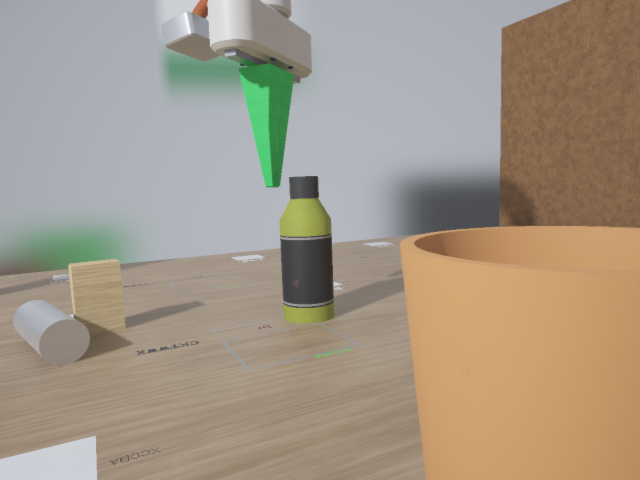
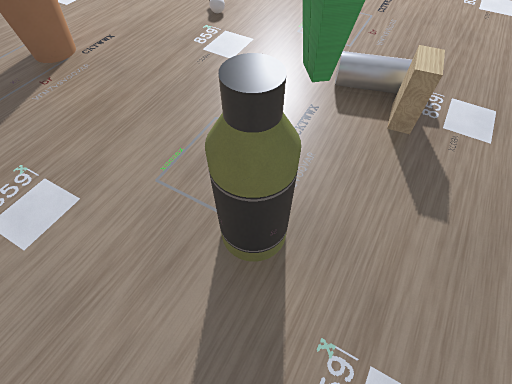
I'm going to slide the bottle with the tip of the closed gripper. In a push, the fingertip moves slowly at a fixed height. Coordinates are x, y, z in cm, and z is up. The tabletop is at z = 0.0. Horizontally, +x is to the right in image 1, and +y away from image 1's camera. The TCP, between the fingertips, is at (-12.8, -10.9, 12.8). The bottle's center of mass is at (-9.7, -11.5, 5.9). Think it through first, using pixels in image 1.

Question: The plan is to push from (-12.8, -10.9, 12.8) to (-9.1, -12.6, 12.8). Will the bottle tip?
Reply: Center of mass: (306, 257)
Path: (272, 187) to (310, 186)
The push is 12.8 cm up, and the edge of the base is 2.5 cm past the center of mass.
Tipping takes table friction over about 0.2, and most tables have more.
Answer: Yes.
